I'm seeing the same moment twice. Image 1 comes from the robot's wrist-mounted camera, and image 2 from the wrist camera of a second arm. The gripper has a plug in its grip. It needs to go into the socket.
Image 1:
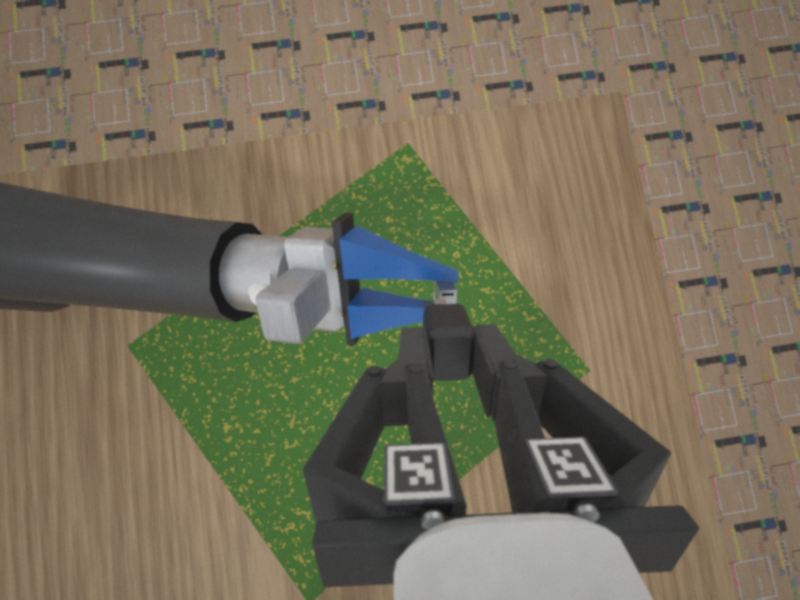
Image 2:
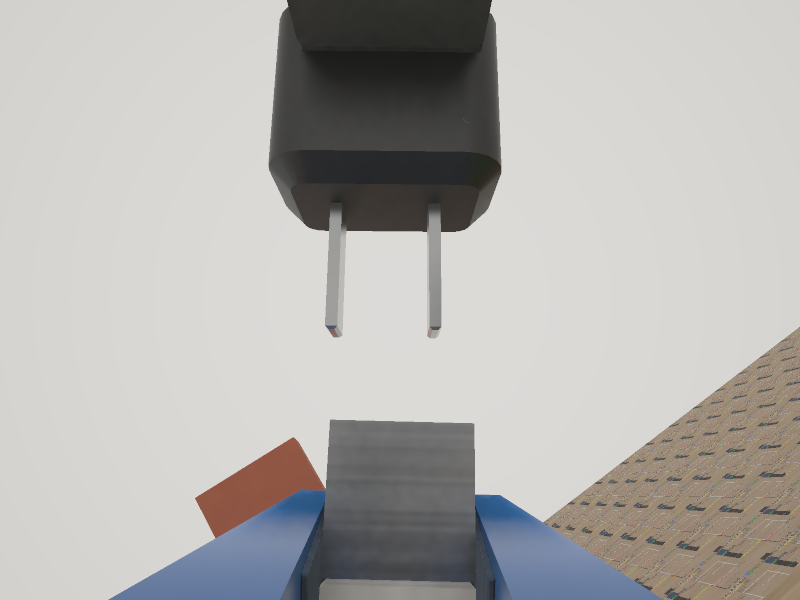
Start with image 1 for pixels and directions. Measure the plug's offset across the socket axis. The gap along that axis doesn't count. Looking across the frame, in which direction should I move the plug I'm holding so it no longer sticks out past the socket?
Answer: To the right.
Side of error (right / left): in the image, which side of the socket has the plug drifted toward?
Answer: Left
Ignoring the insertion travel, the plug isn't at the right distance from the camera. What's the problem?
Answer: It's too close to the camera.
